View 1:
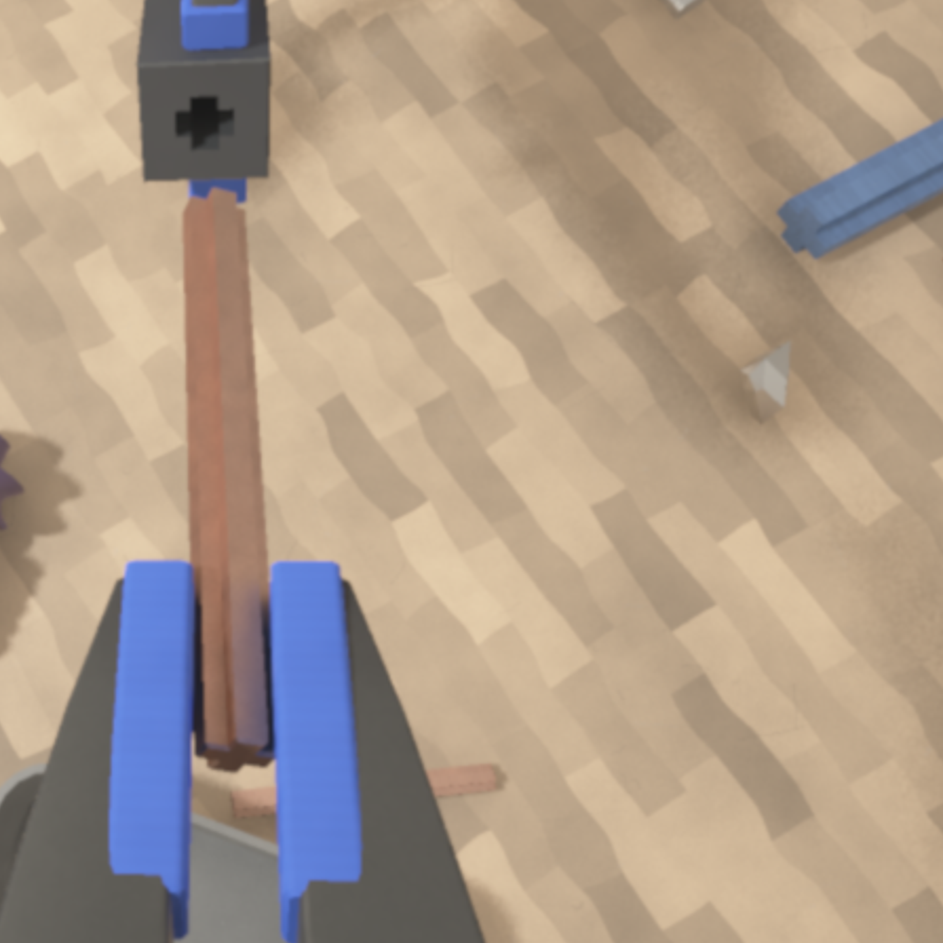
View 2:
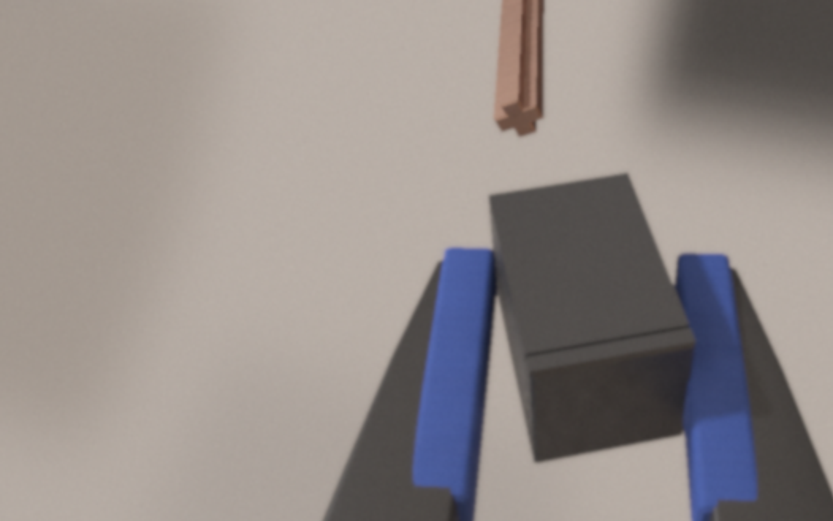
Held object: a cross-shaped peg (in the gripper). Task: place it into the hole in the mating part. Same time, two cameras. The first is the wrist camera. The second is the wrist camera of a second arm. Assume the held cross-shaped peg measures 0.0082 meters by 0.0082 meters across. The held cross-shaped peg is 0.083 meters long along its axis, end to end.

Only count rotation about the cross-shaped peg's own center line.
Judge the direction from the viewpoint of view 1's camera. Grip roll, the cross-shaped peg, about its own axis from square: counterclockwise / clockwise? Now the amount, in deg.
clockwise, 22 degrees
